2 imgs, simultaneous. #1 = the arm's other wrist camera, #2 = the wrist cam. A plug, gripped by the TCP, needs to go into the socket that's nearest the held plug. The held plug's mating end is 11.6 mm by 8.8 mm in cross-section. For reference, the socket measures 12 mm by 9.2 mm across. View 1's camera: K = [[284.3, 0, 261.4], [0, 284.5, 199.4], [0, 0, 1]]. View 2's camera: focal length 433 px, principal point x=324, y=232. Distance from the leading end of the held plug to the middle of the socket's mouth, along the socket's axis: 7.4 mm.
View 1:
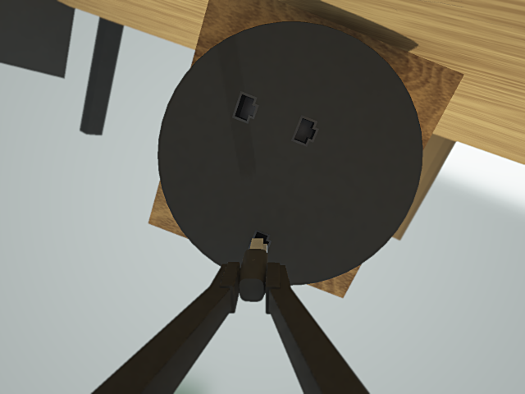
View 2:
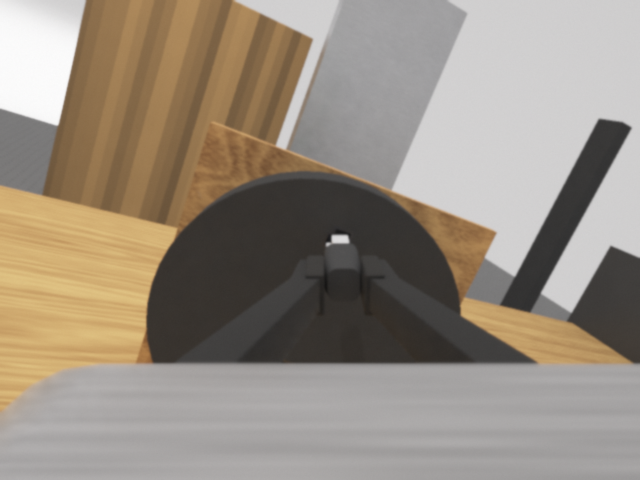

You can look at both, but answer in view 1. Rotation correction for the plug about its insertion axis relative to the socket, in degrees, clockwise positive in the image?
+21
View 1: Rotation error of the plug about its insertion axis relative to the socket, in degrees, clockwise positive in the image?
-21
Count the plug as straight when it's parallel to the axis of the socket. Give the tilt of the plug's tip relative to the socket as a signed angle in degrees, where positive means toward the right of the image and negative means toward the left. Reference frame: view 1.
-2°
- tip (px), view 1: x=257, y=247
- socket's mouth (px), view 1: x=258, y=242
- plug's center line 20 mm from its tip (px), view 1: x=255, y=264
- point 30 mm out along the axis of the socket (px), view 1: x=253, y=266
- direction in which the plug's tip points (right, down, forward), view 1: [0.05, -0.28, 0.96]
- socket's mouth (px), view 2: x=338, y=243
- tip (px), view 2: x=339, y=248
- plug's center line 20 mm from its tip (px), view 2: x=341, y=263
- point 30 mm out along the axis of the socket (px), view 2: x=344, y=266
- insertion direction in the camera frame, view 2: [-0.04, -0.27, 0.96]
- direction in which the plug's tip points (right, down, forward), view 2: [0.00, -0.25, 0.97]
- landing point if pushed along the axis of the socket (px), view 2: x=338, y=243
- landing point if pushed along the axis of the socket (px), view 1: x=259, y=242
